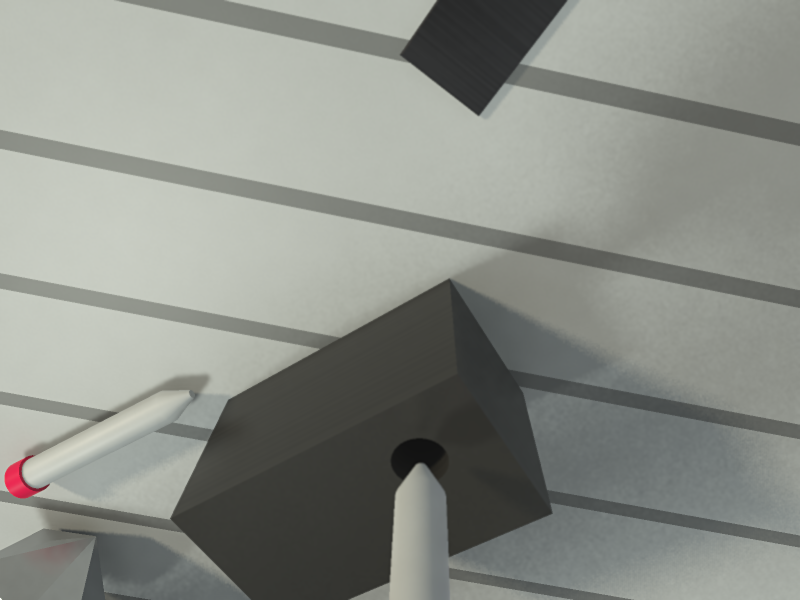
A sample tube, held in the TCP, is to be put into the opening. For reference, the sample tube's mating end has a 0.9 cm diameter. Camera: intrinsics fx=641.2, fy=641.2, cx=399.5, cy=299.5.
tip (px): (420, 467)
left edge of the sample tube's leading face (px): (415, 467)
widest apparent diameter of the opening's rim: 58 px
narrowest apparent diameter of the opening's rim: 46 px
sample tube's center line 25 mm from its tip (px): (419, 575)
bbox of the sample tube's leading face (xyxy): [415, 463, 426, 472]
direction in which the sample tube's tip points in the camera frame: [0.04, -0.43, 0.90]
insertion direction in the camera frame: [0.04, -0.43, 0.90]
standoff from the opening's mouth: 6.2 mm
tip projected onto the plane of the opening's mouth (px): (421, 447)
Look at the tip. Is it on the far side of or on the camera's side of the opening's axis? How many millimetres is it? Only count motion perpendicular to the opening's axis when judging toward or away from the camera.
camera's side, 3.7 mm
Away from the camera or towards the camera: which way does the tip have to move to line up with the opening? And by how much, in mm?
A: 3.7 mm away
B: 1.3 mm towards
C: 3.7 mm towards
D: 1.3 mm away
A
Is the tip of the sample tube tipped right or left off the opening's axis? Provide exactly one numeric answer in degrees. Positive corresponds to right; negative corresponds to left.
0
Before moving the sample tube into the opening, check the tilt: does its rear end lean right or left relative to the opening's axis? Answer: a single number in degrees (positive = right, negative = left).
0
